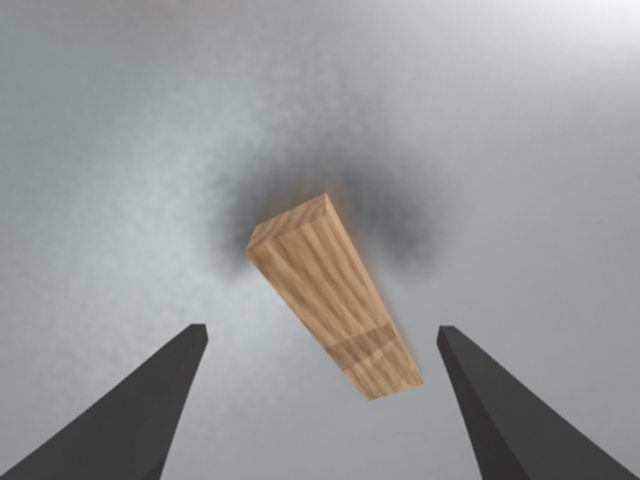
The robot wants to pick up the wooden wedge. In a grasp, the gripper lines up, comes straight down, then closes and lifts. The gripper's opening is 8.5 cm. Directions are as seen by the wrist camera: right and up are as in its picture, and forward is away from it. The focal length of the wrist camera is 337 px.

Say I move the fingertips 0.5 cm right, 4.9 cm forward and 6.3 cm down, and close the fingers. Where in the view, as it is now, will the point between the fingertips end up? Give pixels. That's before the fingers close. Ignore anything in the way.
(330, 430)

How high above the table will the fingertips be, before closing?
0.8 cm

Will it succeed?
No
